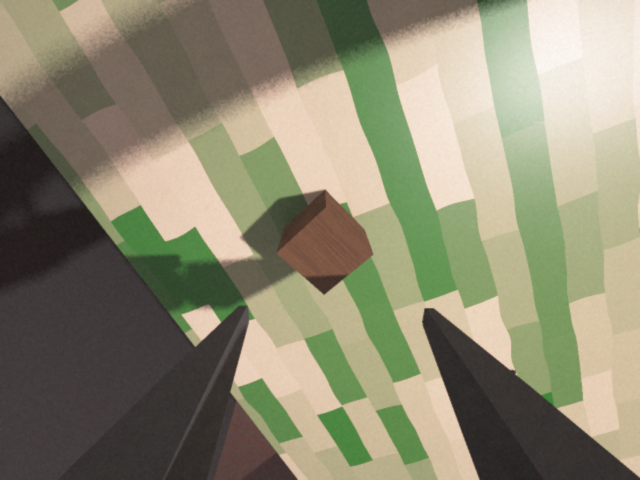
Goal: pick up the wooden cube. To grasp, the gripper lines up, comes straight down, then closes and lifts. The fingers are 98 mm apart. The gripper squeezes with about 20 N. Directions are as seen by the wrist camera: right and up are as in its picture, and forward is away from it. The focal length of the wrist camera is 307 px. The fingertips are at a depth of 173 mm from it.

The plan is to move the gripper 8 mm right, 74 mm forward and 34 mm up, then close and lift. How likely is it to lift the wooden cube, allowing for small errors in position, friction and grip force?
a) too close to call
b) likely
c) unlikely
a
